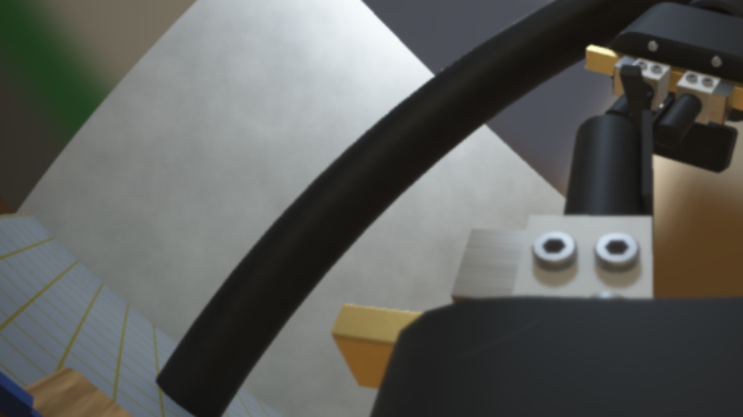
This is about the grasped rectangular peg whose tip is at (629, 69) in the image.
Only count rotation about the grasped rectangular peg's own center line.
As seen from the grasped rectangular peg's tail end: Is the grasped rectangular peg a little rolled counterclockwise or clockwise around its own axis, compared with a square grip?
clockwise
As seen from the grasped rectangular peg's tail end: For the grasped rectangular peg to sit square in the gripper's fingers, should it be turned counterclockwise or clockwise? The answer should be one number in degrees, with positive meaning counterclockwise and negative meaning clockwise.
10
